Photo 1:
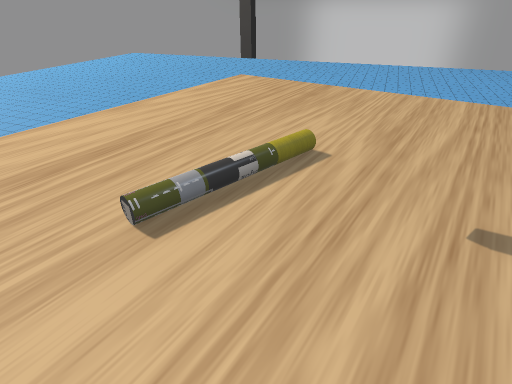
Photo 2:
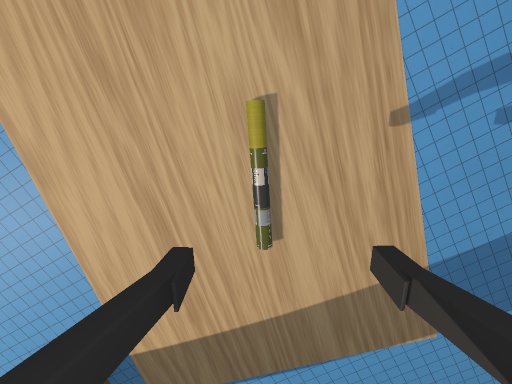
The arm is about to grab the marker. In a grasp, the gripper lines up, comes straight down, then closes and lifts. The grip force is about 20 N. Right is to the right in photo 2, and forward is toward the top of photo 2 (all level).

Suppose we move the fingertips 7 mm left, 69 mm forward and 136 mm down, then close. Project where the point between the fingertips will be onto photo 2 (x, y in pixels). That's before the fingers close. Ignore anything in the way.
(261, 104)

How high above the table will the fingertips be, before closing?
7 mm

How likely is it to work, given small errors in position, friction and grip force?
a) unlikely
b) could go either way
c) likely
c

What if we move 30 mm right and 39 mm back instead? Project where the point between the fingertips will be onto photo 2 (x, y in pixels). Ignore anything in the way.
(342, 331)

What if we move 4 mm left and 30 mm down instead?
(270, 229)
